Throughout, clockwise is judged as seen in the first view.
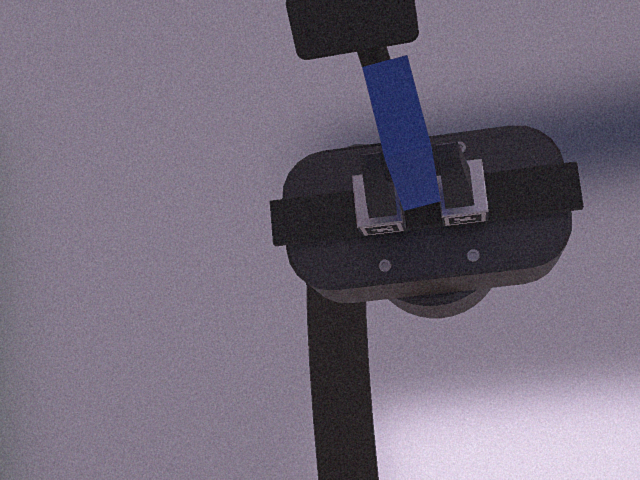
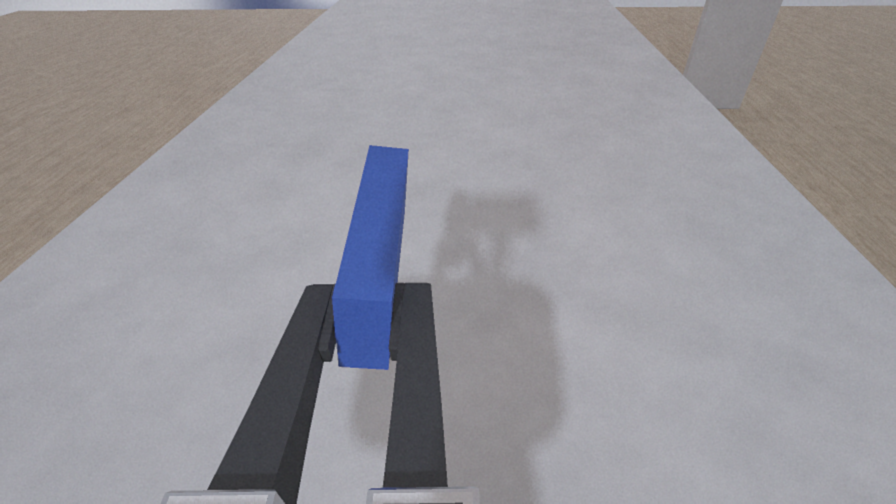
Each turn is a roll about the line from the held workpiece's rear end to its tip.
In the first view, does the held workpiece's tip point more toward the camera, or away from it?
Toward
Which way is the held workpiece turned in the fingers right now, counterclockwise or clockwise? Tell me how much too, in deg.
Counterclockwise, 8 deg
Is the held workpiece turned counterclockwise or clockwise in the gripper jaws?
Counterclockwise
